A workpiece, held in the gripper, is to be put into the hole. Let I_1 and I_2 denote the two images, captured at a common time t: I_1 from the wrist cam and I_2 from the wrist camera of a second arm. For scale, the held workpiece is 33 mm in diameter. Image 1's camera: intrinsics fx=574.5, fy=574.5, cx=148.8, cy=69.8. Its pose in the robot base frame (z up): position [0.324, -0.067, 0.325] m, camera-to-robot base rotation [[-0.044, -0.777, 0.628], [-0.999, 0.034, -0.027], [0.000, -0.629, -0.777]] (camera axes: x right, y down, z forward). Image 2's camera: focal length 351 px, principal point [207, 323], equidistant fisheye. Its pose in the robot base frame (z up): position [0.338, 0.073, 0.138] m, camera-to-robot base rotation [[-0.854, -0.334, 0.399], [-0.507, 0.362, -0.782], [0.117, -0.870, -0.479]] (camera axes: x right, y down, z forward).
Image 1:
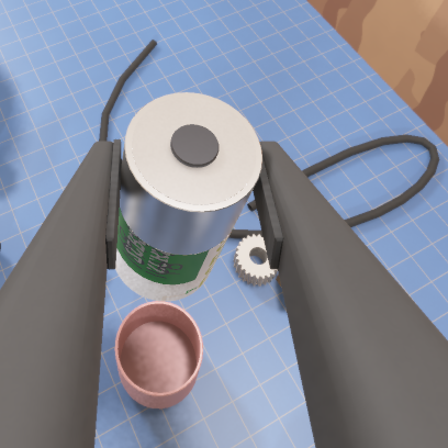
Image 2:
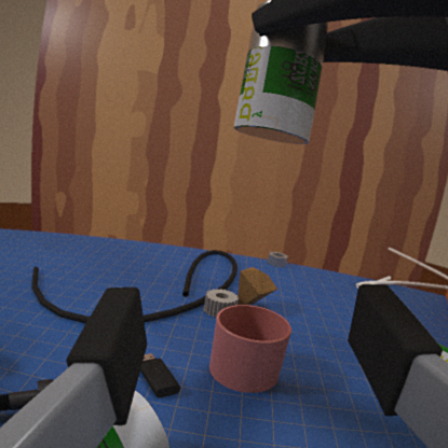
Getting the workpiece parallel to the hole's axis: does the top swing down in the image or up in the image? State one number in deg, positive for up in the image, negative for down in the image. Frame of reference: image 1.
-1
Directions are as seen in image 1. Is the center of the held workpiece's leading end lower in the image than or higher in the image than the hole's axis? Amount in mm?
7.7 mm higher
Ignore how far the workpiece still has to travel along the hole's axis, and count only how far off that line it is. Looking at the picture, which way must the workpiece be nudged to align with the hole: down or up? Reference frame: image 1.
Down
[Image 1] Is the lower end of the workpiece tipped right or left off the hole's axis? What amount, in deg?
6° left
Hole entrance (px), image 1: [159, 346]
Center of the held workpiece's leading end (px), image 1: [162, 248]
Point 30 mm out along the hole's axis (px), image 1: [160, 326]
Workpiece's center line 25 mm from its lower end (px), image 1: [173, 214]
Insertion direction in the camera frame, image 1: [0.00, 0.63, 0.78]
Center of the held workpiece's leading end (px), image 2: [271, 135]
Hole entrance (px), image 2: [254, 321]
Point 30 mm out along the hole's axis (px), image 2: [265, 265]
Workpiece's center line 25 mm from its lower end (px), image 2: [280, 83]
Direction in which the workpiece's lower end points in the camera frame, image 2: [-0.17, 0.91, 0.39]
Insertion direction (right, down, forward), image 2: [-0.12, 0.87, 0.48]
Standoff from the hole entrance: 88.9 mm
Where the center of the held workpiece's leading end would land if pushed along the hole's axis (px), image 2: [241, 316]
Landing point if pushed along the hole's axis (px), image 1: [158, 327]
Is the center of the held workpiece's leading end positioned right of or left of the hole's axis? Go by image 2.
Left
